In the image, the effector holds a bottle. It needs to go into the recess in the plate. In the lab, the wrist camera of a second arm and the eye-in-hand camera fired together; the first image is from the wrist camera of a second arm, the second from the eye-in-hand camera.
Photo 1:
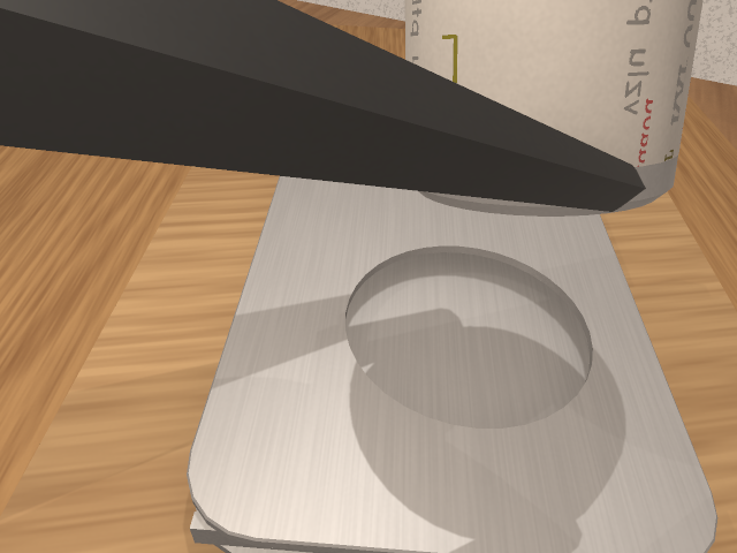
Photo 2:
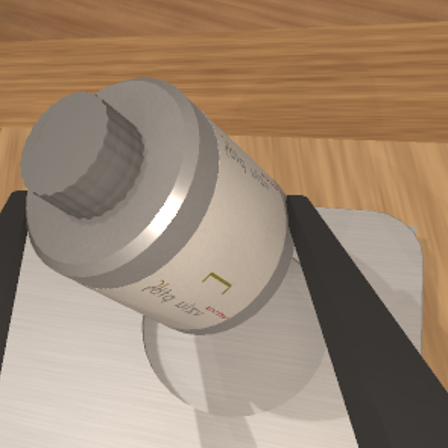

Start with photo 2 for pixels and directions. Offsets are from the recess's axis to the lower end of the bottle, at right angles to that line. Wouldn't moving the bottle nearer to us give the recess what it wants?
Yes
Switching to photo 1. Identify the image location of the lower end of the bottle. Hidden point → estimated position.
[532, 186]
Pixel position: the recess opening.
[467, 323]
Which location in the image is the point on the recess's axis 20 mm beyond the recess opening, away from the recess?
[482, 256]
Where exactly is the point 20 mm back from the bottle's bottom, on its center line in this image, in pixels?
[540, 73]
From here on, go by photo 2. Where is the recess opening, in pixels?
[231, 320]
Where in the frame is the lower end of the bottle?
[214, 248]
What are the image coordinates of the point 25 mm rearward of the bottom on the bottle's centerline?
[160, 211]
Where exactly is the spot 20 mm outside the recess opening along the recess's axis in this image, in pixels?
[222, 296]
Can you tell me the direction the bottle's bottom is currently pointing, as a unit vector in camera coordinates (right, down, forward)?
[0.61, 0.42, 0.68]
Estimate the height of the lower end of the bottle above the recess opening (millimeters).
37.4
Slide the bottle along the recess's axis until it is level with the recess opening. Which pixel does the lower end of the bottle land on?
[232, 301]
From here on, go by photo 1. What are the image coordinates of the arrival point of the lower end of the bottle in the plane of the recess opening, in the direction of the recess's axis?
[494, 323]
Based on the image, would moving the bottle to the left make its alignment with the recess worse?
No
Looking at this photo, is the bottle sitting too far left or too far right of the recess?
It's sitting too far right.
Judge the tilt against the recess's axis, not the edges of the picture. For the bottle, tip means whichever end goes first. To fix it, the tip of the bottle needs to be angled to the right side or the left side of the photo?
It needs to be angled to the left side.
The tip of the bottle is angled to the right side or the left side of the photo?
It is angled to the right side.
